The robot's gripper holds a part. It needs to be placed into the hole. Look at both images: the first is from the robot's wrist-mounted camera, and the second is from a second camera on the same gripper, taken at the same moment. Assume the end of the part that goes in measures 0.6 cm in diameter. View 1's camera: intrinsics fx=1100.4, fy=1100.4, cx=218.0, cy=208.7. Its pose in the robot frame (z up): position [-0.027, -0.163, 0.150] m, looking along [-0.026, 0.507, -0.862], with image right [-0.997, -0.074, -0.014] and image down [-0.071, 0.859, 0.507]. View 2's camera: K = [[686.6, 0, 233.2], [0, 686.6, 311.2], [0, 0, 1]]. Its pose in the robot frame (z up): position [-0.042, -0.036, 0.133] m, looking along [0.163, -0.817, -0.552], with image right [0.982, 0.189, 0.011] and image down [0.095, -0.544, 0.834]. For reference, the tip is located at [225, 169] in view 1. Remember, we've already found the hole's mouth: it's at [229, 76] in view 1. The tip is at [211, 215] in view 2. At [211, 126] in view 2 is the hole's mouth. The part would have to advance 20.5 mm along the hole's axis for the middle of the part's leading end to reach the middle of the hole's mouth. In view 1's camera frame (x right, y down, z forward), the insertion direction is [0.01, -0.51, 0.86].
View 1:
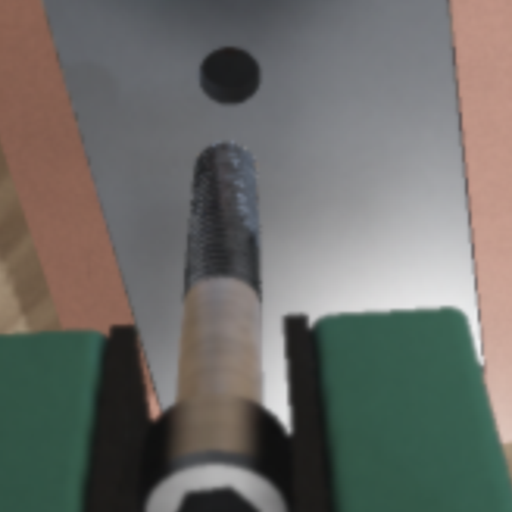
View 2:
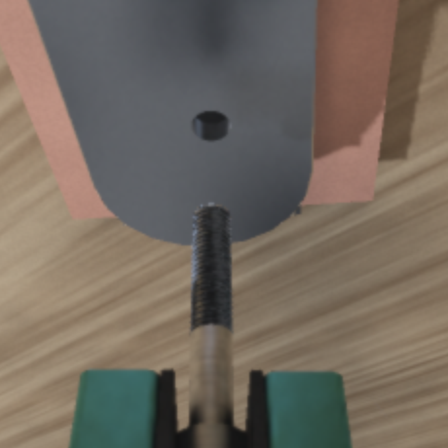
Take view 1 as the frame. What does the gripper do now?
It's lined up and straight, so slide it straight in.
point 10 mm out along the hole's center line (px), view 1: [229, 117]
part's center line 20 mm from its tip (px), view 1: [222, 295]
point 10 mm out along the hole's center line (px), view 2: [210, 168]
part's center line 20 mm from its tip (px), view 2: [211, 324]
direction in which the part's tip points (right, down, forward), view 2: [-0.02, -0.83, 0.55]
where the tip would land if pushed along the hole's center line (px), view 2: [212, 125]
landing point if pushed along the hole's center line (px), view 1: [227, 78]
